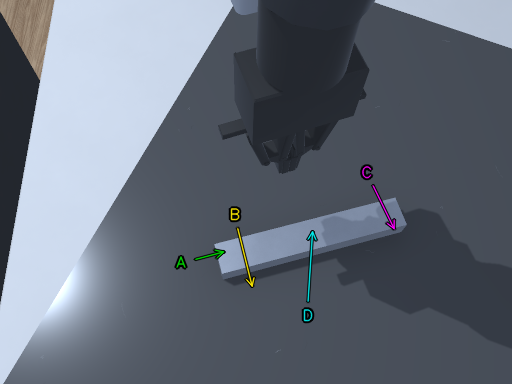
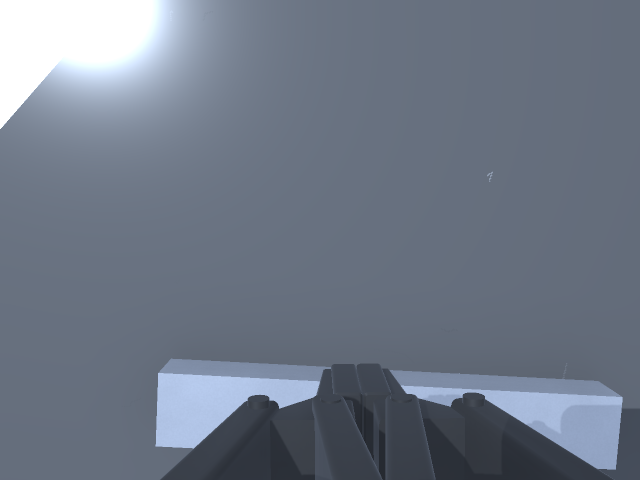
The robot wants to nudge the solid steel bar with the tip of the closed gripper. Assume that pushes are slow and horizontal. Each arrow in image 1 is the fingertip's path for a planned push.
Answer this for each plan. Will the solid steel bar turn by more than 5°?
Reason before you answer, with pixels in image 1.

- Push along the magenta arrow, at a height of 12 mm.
Center of mass: [310, 237]
Path: [372, 185] to [394, 228]
Looking along the push, its line passes 86 mm left of the center of mass.
Pushing on the left turns it clockwise.
Answer: Yes
